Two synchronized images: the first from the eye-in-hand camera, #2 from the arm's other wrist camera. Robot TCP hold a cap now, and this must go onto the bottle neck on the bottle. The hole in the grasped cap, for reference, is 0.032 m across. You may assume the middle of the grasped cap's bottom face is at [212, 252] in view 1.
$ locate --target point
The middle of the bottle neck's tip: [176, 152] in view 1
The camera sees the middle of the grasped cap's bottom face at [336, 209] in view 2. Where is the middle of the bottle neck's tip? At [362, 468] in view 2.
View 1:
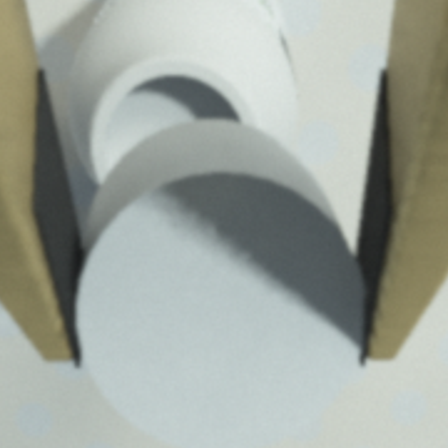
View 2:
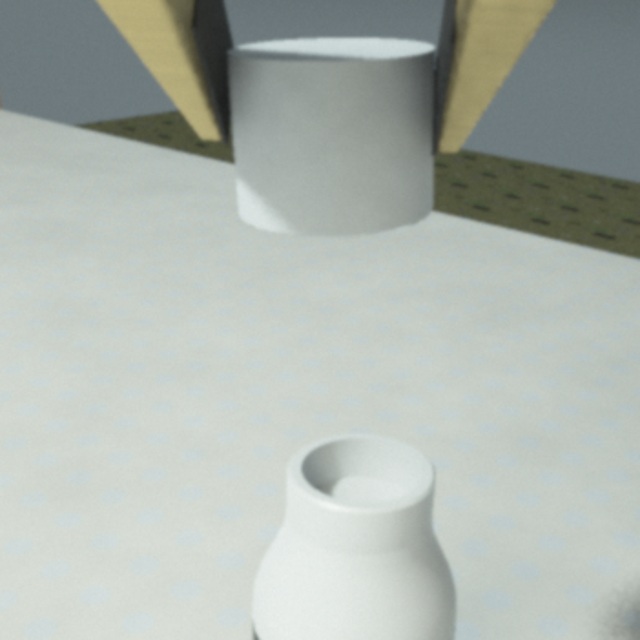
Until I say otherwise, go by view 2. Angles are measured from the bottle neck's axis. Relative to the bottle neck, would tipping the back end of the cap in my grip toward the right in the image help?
Yes
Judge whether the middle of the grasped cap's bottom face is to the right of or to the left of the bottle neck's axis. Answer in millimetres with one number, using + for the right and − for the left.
-7.1
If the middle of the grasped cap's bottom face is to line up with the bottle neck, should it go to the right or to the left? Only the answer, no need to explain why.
Right
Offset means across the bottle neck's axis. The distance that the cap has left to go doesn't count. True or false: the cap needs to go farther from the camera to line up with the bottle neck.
False
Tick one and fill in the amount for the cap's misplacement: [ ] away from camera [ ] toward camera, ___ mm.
Away from camera, 1.1 mm
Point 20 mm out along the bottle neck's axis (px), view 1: [171, 182]
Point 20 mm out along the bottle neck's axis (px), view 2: [366, 380]
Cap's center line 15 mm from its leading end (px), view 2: [333, 125]
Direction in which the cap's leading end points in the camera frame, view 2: [0.02, 0.91, 0.41]
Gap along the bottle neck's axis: 53.6 mm
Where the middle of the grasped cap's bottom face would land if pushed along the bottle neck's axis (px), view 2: [327, 464]
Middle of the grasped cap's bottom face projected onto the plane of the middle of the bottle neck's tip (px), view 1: [217, 157]
